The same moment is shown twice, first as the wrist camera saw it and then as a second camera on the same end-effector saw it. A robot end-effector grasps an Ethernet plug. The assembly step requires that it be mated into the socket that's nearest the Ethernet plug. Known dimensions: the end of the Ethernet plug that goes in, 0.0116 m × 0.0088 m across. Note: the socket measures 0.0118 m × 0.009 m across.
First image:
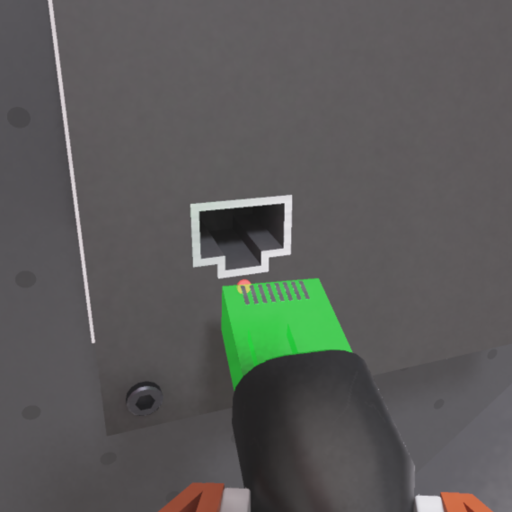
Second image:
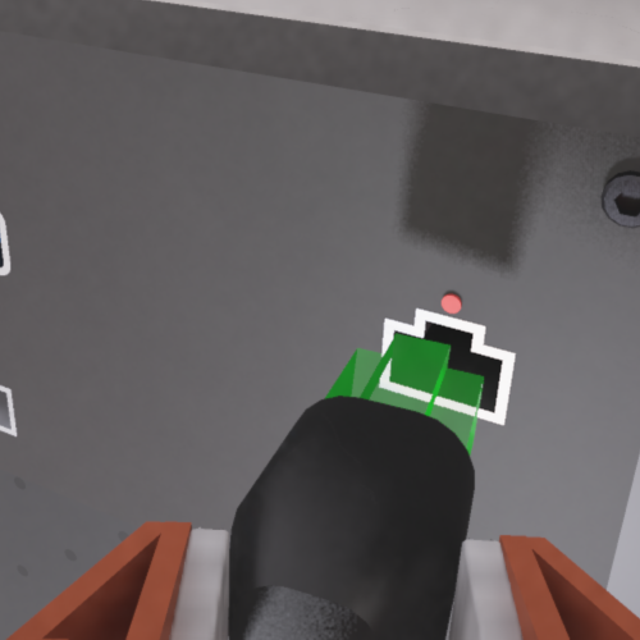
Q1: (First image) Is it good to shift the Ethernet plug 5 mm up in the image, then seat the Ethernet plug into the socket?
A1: Not yet. Swing the Ethernet plug's rear end 7° right and 10° up in the image, pivoting on its leading end. Then make that move, and guide it straight in.
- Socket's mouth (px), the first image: x=243, y=230
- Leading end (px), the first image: x=269, y=302
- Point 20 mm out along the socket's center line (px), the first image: x=296, y=297
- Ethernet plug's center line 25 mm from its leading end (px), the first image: x=328, y=483
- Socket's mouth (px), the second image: x=444, y=371
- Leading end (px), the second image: x=415, y=393
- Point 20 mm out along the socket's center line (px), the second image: x=377, y=498
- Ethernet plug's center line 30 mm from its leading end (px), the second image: x=319, y=621
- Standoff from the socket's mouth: 12 mm
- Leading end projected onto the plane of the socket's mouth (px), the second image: x=449, y=330
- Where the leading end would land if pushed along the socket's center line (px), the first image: x=242, y=264
